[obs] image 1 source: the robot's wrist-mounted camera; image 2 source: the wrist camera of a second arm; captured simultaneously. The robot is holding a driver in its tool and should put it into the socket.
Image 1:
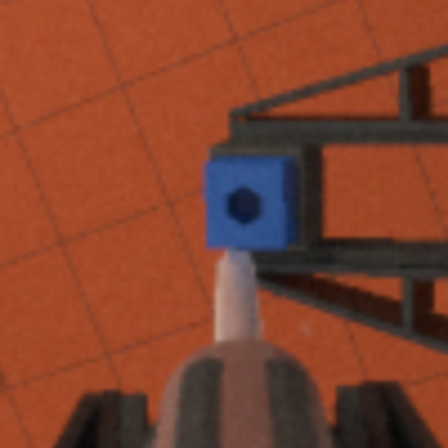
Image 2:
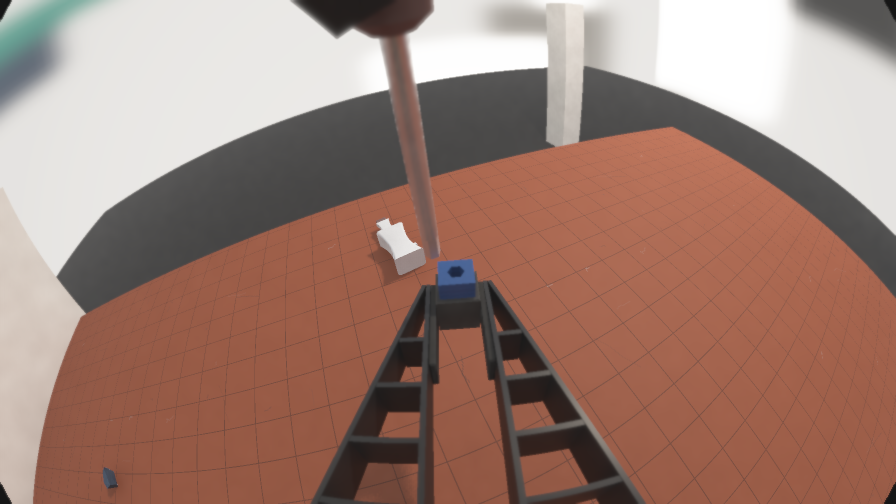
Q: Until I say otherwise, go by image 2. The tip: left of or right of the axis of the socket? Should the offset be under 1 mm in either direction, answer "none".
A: Left
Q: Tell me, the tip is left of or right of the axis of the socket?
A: Left
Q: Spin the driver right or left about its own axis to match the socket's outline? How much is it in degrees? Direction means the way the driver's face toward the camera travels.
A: 19.5 degrees left
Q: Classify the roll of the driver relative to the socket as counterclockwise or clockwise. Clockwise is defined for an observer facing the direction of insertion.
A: Counterclockwise
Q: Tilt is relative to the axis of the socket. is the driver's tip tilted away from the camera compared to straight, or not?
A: yes
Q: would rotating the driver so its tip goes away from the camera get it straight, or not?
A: no
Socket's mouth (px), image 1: [244, 206]
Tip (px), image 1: [236, 266]
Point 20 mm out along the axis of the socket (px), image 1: [206, 228]
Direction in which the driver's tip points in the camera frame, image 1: [0.01, -0.20, 0.98]
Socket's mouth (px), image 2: [455, 271]
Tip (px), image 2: [432, 253]
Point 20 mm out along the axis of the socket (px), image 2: [452, 223]
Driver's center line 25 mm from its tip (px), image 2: [422, 197]
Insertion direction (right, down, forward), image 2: [0.07, 0.75, 0.66]
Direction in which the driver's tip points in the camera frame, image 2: [0.07, 0.56, 0.83]
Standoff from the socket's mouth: 9.9 mm
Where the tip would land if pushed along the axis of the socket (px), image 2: [435, 275]
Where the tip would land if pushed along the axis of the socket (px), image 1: [253, 253]
